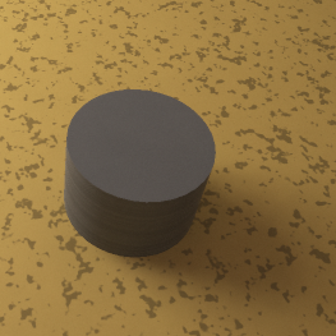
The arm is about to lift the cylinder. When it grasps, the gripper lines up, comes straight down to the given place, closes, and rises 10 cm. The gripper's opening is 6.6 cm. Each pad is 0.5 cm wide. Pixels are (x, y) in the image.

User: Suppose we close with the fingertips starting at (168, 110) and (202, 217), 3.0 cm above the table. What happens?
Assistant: It slips out as the fingers close.
